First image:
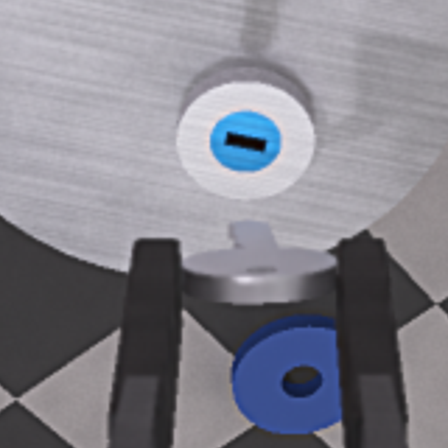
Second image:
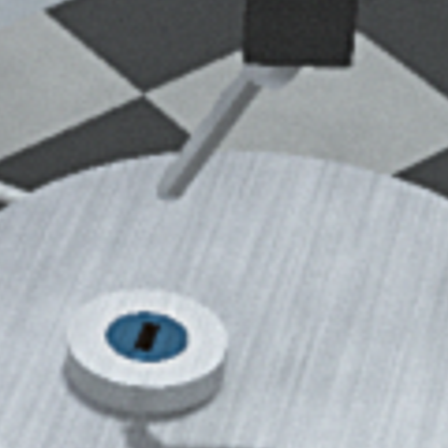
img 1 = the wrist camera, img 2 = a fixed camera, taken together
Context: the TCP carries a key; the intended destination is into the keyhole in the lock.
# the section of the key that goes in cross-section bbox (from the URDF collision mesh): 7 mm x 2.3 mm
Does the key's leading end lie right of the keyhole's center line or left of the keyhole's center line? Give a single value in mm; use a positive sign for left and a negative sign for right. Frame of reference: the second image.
-1.2
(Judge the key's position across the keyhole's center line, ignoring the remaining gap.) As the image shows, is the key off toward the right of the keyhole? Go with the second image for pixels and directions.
Yes
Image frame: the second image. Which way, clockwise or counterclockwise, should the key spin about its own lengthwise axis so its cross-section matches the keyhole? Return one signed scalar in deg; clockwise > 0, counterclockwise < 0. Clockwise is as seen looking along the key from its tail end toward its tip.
13
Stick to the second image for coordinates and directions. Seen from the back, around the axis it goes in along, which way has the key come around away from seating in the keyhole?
Counterclockwise
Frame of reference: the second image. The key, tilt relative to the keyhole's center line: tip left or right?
Left
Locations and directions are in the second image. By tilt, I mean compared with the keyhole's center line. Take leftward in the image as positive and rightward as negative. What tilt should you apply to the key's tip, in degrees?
-27°
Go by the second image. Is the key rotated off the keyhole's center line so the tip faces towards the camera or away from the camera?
Away
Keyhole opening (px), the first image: (245, 141)
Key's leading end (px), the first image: (245, 227)
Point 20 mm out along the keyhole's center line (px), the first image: (244, 207)
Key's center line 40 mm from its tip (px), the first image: (260, 277)
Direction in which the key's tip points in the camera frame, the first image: [-0.09, 0.06, 0.99]
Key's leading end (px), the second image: (163, 195)
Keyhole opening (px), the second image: (147, 337)
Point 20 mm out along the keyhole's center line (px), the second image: (152, 232)
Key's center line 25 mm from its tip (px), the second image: (249, 78)
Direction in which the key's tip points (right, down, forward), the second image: [-0.43, 0.69, 0.59]
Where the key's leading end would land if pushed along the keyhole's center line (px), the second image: (154, 338)
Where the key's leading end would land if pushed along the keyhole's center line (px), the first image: (247, 136)
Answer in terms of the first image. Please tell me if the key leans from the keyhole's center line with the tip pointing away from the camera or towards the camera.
Away
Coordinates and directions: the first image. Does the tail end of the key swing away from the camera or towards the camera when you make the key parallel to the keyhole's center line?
Away
